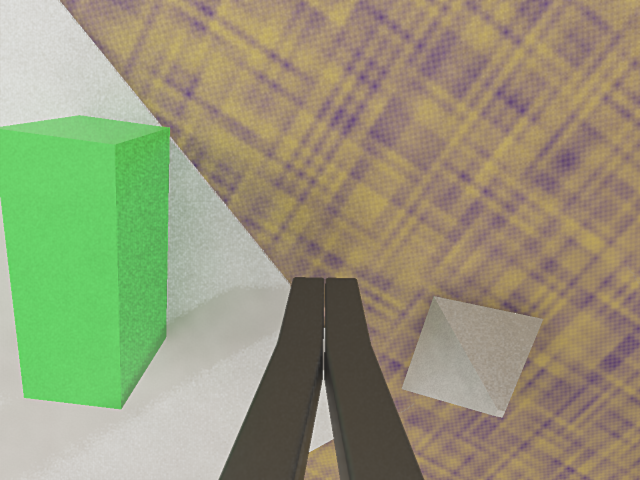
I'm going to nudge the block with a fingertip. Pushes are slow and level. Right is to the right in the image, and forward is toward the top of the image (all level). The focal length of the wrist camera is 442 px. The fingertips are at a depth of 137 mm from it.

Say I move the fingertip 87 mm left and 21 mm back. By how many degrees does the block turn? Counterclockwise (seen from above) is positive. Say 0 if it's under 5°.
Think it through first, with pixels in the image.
The push goes from [324, 296] to [59, 350].
In the image, it goes mostly left.
The center of mass is at [99, 257]. Projected to the push's height, it's at [106, 251].
The push's line passes below the center of mass.
Pushing left, below the center of mass, turns it clockwise.
Answer: -43
